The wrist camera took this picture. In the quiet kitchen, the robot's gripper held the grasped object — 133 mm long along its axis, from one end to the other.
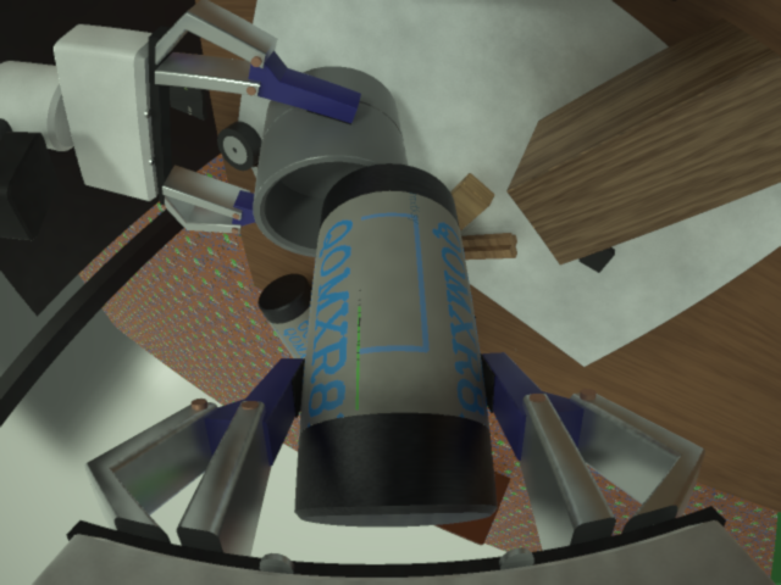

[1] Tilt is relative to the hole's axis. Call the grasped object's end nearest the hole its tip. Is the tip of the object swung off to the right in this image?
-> Yes.

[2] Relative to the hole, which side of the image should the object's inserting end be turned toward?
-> Left

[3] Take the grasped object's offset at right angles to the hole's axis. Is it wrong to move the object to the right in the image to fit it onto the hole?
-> Yes

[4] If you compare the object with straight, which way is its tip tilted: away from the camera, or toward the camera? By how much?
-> Away from the camera, 8 degrees

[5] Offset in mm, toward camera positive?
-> 3 mm

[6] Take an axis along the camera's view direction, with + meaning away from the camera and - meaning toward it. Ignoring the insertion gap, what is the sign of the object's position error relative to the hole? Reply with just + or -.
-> -
